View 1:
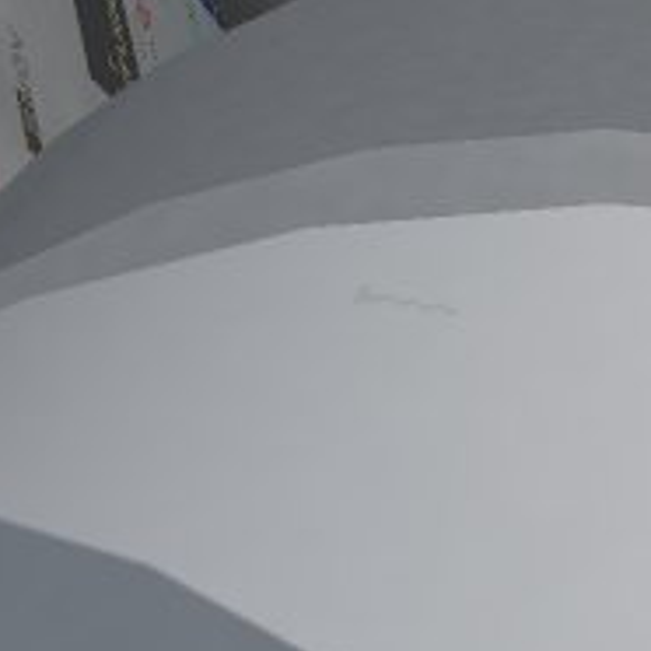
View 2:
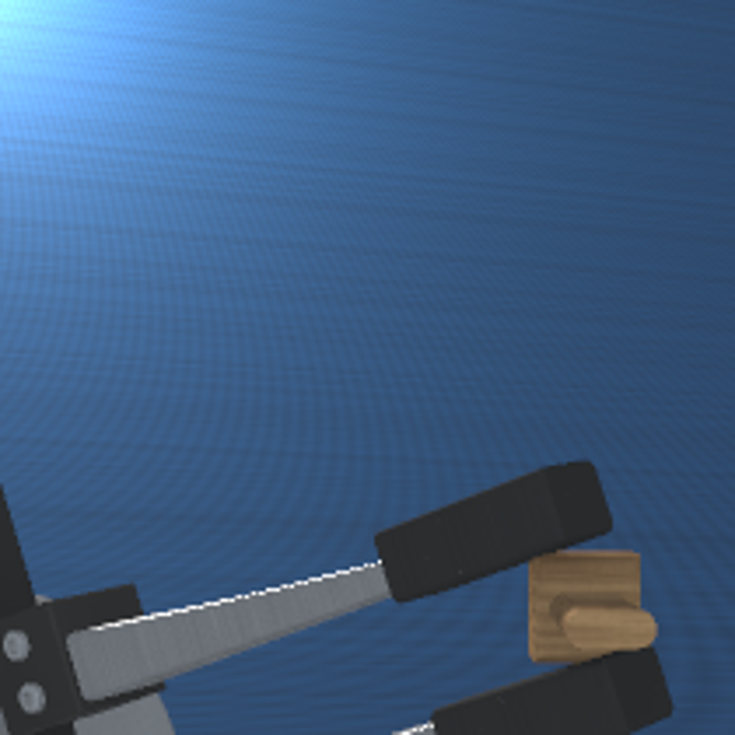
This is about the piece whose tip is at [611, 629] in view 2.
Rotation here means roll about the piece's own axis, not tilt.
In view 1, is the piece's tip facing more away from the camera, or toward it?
away
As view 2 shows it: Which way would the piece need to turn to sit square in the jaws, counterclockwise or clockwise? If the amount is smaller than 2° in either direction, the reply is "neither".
counterclockwise
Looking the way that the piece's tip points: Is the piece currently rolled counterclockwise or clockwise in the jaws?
counterclockwise
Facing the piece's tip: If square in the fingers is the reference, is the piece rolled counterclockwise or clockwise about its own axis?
clockwise
